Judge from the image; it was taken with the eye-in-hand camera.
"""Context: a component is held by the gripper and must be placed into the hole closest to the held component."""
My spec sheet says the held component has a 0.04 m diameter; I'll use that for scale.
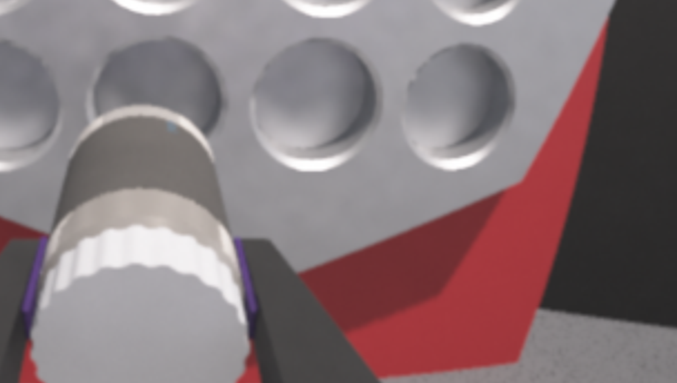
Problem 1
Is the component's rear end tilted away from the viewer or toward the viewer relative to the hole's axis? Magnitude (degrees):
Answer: 0 degrees
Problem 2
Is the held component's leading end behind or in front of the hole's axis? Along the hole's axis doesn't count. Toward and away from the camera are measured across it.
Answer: Behind
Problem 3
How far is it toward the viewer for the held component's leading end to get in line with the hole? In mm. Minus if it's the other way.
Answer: 6
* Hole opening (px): [157, 105]
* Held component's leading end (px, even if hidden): [141, 172]
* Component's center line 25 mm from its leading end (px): [140, 214]
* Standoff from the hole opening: 40 mm
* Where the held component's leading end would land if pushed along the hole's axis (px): [141, 122]
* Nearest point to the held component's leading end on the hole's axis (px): [160, 152]
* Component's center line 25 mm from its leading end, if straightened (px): [141, 214]
